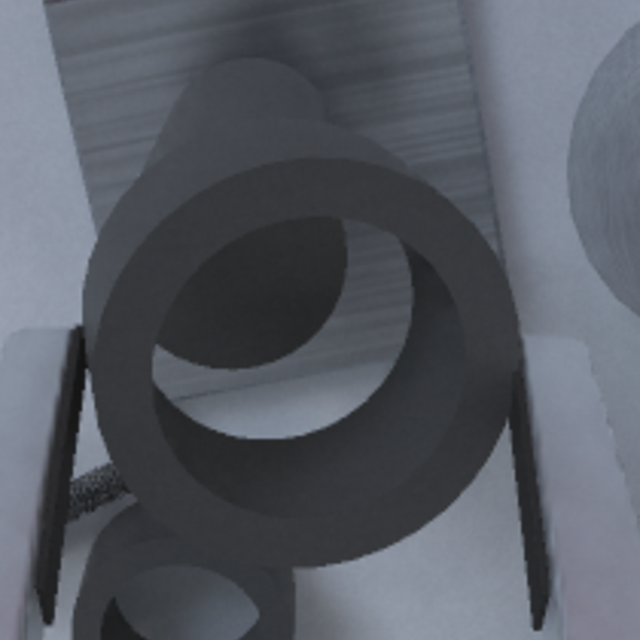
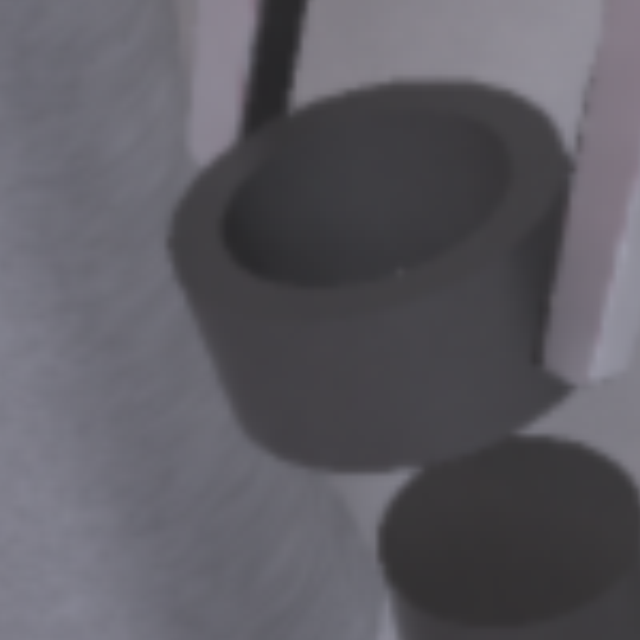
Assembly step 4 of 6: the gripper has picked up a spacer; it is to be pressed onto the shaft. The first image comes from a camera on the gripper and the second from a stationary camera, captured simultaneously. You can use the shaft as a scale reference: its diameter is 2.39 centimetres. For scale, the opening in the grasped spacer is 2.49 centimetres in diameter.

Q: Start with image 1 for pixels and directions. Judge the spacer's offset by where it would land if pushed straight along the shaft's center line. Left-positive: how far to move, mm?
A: 5 mm

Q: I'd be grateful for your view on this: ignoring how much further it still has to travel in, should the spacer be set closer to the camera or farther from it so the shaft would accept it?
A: farther

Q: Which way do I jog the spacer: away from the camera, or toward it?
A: away

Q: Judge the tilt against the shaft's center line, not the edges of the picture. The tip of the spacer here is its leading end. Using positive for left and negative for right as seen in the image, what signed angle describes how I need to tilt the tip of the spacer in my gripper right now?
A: -11°
